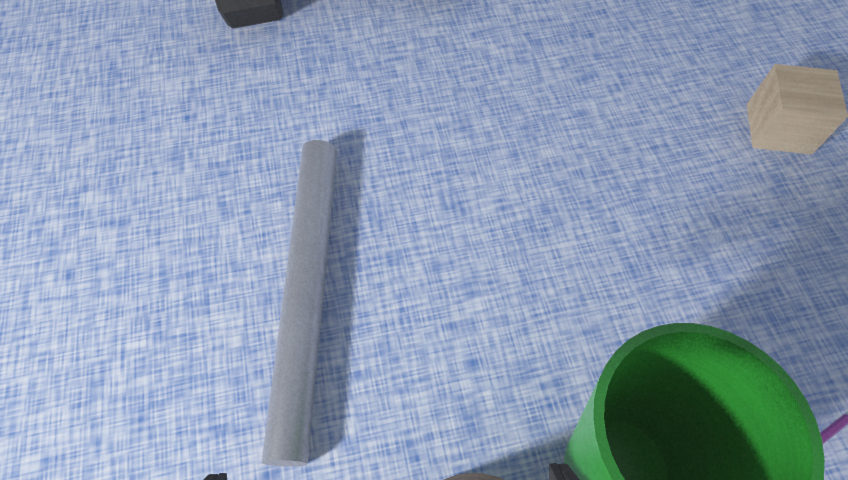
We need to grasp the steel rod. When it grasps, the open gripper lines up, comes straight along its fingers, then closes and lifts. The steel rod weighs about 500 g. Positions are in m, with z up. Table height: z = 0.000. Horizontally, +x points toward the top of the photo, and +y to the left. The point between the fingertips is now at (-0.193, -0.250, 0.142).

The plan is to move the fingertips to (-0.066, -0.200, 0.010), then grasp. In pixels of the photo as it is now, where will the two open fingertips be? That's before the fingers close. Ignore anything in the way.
(246, 262) and (393, 258)

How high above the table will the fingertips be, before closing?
0.010 m

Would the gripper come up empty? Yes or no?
No
